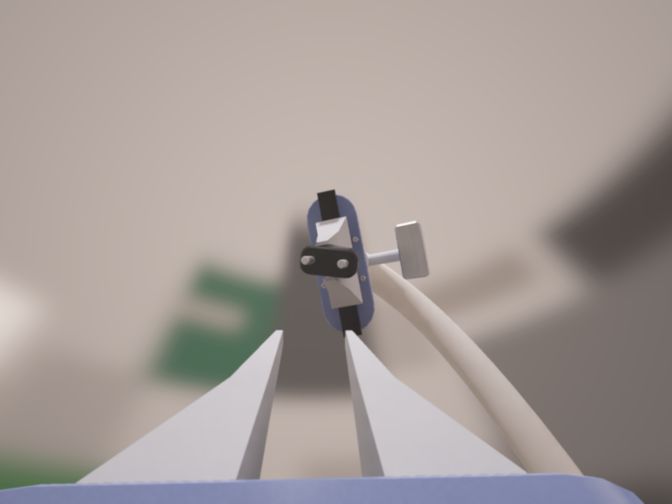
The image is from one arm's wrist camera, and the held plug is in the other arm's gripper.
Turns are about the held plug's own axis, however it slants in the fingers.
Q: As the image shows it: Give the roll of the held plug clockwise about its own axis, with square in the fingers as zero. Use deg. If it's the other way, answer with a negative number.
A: 17
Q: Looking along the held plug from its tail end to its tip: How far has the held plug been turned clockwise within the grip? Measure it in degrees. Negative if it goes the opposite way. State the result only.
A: -17
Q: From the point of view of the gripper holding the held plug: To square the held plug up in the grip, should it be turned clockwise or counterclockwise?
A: Clockwise
